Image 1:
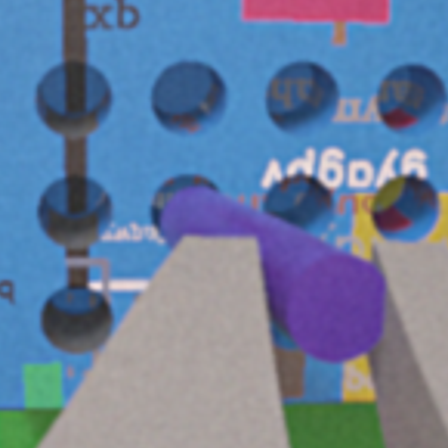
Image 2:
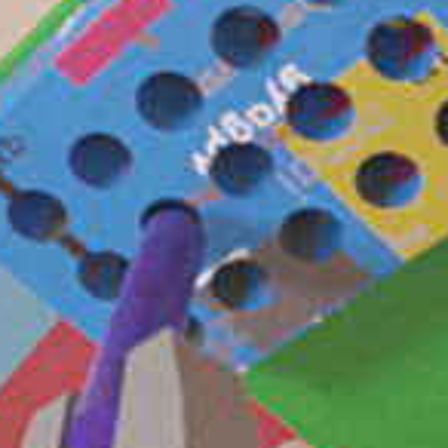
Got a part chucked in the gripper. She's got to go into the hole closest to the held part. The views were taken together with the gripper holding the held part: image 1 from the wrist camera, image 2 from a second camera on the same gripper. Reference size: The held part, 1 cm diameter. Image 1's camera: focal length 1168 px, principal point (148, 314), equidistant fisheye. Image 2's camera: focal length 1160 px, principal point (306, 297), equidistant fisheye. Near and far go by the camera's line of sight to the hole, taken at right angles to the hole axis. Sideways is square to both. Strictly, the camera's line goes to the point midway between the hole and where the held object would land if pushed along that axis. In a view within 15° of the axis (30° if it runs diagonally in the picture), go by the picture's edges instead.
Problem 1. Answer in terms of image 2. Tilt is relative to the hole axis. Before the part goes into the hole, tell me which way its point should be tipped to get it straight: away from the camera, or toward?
Toward
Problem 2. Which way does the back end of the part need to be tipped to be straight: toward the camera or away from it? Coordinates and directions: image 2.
The back end needs to be tipped away from the camera.
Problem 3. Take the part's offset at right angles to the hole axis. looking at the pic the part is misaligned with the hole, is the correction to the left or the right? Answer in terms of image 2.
to the left
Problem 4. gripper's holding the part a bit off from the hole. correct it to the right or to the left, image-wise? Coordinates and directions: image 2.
to the left
